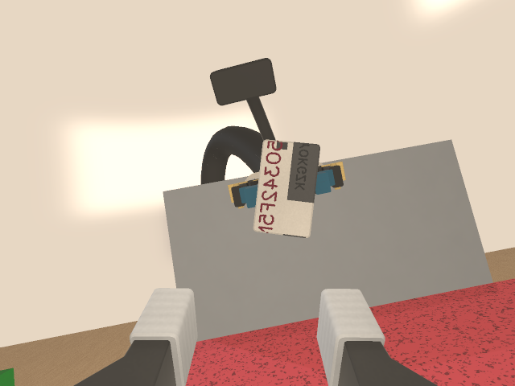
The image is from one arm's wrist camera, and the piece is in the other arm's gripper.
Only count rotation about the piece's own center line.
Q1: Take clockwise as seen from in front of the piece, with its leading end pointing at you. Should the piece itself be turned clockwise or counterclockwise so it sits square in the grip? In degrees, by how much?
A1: Counterclockwise, 18°
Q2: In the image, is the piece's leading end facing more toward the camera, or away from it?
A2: Toward
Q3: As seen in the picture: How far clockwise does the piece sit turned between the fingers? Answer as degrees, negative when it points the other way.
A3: 18
